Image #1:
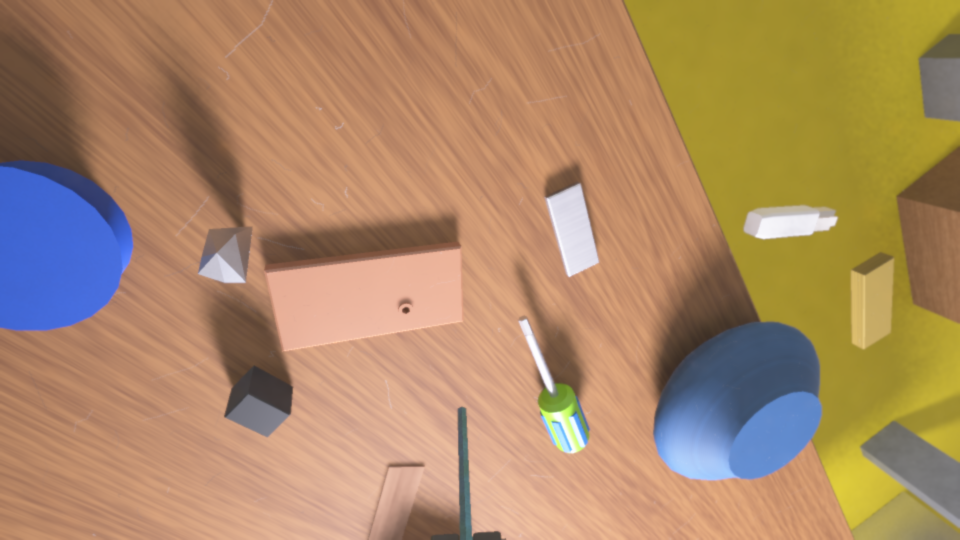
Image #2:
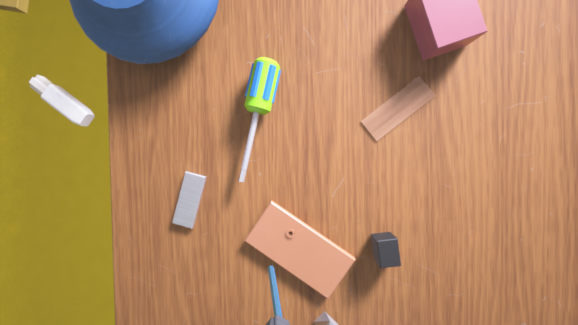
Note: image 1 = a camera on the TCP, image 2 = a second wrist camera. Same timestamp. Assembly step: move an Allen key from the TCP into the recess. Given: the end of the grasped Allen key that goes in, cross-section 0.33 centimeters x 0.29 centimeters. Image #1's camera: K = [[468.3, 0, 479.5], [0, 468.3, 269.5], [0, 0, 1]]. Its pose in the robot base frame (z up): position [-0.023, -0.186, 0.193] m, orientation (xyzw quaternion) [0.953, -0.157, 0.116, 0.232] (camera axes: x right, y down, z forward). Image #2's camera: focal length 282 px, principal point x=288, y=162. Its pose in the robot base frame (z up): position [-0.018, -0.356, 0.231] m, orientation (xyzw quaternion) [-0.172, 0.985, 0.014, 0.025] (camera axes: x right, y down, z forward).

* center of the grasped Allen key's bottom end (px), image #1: x=461, y=409
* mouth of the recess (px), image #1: x=405, y=310
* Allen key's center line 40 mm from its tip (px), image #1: x=465, y=525
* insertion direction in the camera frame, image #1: [-0.29, -0.41, 0.87]
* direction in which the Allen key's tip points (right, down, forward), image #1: [-0.06, -0.42, 0.90]
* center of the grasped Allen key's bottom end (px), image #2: x=270, y=268
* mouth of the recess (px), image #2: x=290, y=233
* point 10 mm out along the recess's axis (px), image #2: x=289, y=237
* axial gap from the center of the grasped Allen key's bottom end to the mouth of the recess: 73 mm
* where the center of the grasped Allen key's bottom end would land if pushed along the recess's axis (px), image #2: x=281, y=232
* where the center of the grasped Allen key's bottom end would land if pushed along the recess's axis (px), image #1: x=419, y=302

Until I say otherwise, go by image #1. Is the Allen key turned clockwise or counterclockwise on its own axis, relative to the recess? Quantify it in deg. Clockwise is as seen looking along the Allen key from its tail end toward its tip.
Hard to tell from this view: somewhere between 13° clockwise and 25° counterclockwise. I'd look again from closer, or from another side.

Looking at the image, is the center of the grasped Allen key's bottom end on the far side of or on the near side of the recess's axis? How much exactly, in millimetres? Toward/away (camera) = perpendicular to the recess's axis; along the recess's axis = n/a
near side, 2 mm

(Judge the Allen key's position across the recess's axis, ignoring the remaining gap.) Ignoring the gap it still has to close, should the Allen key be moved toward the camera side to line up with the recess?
No

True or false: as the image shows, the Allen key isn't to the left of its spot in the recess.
True

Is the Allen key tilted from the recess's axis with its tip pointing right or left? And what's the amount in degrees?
right, 13°

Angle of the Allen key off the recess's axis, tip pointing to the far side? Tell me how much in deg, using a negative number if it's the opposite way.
3

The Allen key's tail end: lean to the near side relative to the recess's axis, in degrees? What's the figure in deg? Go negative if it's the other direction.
3
